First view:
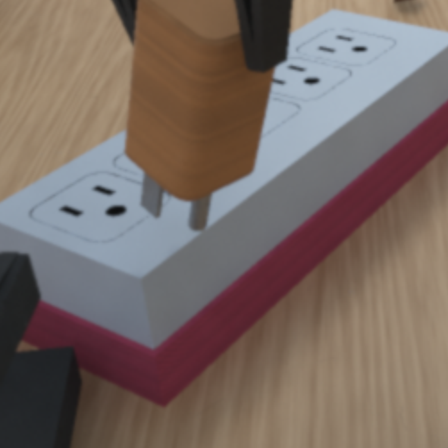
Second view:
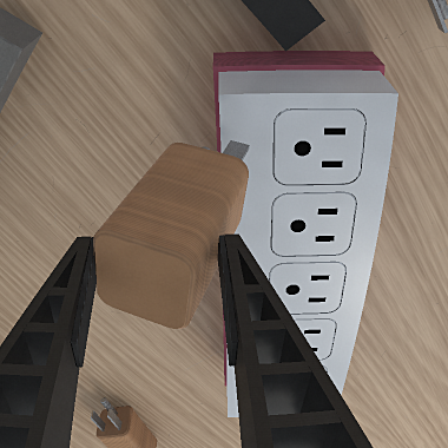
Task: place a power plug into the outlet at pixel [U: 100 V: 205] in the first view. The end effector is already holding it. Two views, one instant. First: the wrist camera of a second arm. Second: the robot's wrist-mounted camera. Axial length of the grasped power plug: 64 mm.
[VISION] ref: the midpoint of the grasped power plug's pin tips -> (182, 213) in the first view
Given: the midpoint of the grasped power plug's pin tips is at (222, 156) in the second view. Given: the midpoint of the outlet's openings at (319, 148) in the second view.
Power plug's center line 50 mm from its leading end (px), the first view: (206, 53)
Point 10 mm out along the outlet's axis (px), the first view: (94, 174)
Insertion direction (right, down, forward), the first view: [0.02, 0.85, 0.53]
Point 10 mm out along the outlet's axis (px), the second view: (324, 162)
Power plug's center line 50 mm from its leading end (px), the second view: (163, 249)
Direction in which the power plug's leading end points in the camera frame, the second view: [0.38, -0.55, 0.75]
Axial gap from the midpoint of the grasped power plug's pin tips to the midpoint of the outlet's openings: 9.0 mm
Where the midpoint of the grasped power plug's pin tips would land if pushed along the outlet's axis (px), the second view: (222, 144)
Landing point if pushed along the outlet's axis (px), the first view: (186, 241)
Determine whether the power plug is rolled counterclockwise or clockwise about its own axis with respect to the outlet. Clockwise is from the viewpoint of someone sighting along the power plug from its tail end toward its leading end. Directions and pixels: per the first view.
Clockwise
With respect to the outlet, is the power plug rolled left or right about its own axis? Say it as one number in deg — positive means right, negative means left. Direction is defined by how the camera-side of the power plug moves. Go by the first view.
-9
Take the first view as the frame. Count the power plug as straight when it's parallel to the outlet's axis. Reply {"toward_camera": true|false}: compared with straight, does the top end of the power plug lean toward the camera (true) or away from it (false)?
{"toward_camera": true}
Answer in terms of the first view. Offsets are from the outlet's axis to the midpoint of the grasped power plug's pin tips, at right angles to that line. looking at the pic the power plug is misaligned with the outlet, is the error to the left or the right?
to the right
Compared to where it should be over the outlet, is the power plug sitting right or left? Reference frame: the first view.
right
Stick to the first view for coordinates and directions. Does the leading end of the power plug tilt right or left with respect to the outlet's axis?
Left
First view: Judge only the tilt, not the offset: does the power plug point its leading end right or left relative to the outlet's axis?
Left
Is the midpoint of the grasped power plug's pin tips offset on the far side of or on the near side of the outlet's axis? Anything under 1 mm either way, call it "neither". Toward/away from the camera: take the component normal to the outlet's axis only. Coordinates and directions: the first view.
Near side
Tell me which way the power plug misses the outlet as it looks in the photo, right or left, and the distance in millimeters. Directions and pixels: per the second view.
Left, 32.6 millimeters
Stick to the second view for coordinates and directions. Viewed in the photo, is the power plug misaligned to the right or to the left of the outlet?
Left
